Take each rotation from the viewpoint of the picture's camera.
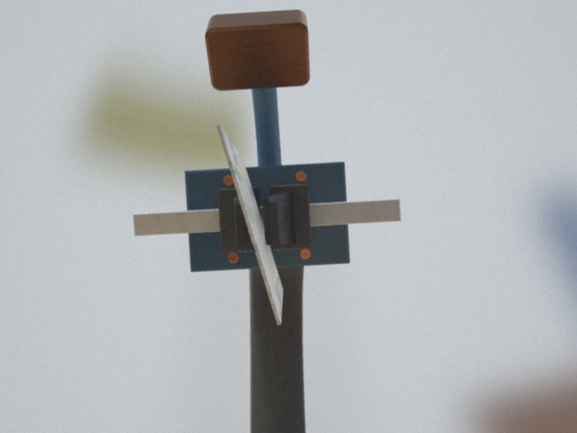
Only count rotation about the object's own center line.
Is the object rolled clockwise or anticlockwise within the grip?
anticlockwise
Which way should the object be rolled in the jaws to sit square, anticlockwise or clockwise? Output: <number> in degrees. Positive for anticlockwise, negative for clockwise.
-14
